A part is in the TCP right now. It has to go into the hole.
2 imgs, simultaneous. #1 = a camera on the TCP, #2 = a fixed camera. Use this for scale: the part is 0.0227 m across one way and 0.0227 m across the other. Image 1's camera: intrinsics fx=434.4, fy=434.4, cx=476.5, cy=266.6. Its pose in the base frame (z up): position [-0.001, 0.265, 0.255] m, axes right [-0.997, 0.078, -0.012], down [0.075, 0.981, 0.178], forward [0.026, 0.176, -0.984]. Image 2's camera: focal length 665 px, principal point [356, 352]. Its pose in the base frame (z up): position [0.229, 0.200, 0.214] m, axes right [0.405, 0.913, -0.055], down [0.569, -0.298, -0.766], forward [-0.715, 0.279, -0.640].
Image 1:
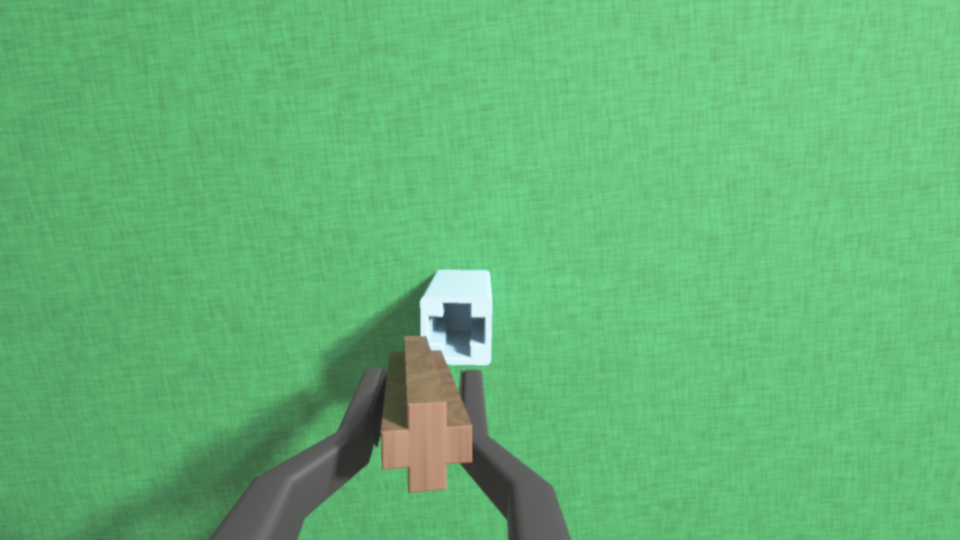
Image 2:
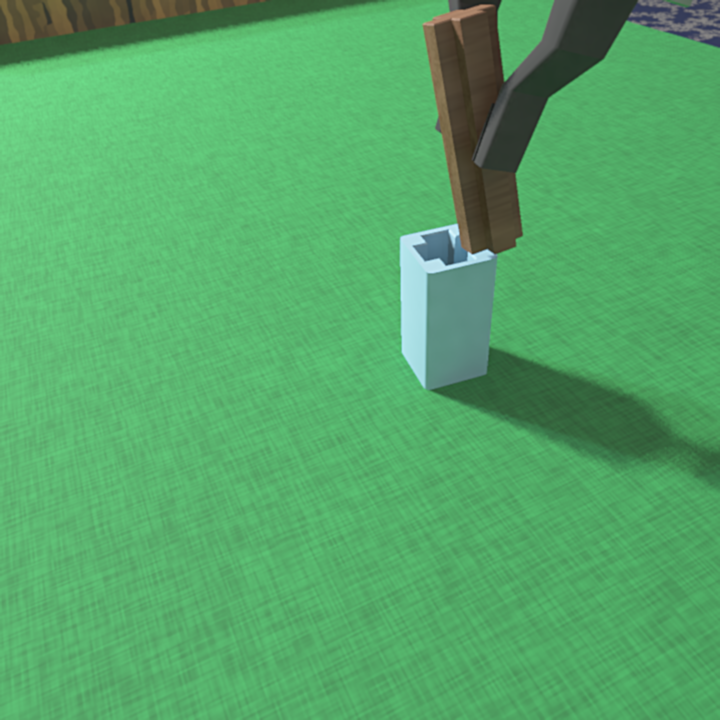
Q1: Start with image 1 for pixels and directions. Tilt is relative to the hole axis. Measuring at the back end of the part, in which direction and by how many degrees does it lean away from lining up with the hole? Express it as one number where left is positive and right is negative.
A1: -8.0°
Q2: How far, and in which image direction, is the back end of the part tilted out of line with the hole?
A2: 8.0° to the right
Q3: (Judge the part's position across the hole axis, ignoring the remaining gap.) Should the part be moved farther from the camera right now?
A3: No
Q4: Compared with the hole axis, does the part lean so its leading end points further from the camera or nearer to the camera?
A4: Further
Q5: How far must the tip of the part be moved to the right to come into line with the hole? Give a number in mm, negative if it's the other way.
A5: +13.6
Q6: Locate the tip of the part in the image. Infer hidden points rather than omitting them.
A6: [415, 361]
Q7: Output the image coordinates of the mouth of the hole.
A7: [456, 331]
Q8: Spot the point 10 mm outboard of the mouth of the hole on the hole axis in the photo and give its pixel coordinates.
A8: [454, 338]
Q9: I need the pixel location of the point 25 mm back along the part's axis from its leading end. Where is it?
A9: [418, 377]
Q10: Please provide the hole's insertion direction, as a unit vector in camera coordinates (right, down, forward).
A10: [0.01, -0.18, 0.98]
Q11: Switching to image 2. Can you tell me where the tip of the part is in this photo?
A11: [492, 242]
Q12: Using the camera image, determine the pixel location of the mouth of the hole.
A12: [447, 246]
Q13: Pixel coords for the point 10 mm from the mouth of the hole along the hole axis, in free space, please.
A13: [448, 226]
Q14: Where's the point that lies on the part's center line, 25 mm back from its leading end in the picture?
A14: [483, 183]
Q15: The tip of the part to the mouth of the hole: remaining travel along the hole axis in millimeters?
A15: 8.7 mm
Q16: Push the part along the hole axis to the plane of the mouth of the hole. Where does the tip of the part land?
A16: [490, 261]
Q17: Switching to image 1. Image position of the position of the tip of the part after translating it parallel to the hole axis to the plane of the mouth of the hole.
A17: [418, 353]
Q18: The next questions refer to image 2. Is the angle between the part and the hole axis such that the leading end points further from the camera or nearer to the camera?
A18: Nearer
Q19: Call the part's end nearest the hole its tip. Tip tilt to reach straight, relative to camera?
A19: 5.8° away from the camera.
